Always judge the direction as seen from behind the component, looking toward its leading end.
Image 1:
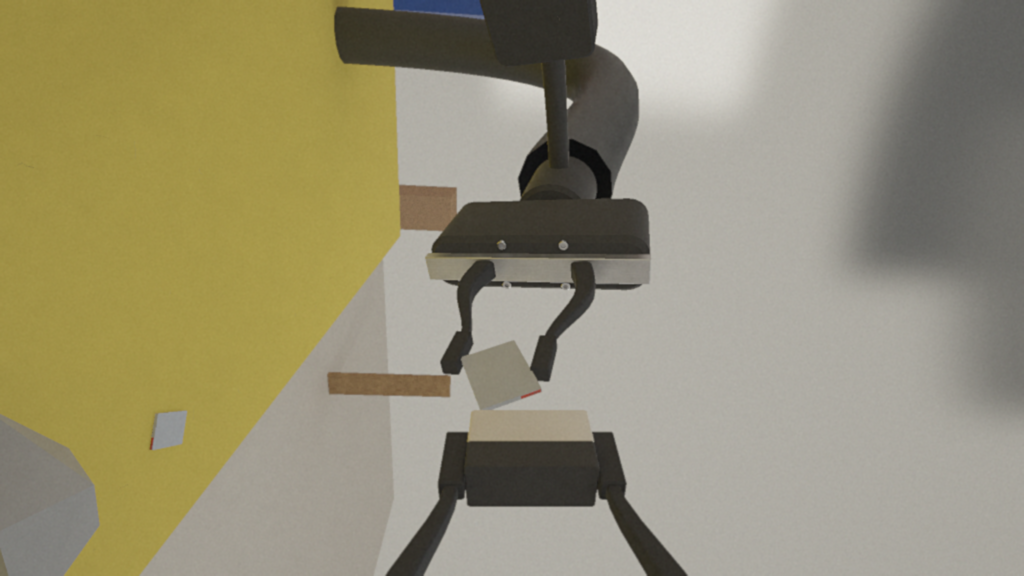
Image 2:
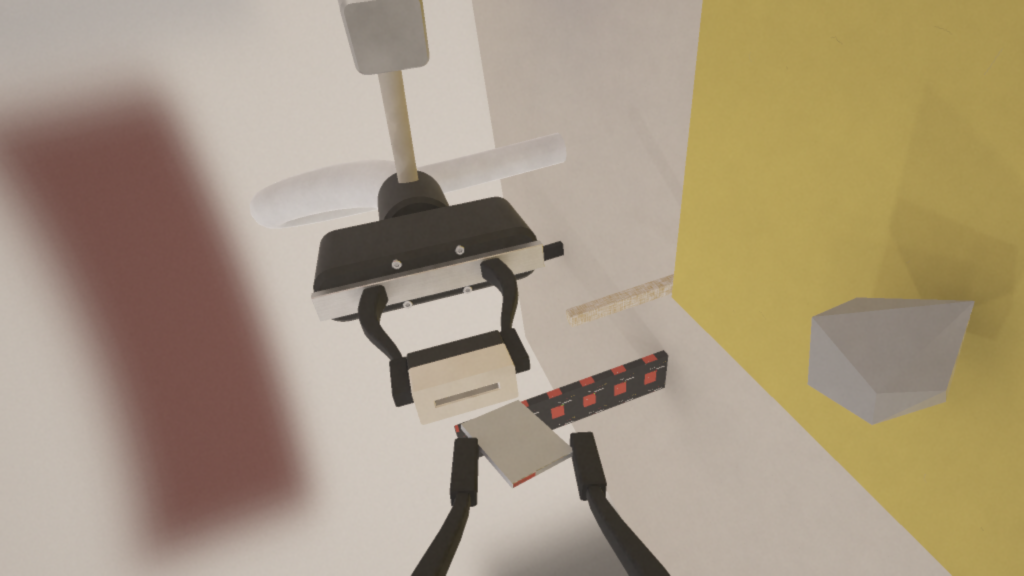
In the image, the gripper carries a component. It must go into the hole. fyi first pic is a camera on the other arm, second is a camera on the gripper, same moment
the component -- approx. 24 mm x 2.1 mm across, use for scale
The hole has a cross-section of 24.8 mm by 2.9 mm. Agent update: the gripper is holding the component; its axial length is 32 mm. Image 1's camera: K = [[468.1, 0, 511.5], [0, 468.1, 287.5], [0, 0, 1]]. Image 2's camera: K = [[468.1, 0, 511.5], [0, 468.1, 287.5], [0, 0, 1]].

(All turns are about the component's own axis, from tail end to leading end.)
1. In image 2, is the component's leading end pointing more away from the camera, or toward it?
Away

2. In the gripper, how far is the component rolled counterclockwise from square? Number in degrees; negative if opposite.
-1

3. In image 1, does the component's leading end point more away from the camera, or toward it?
Toward
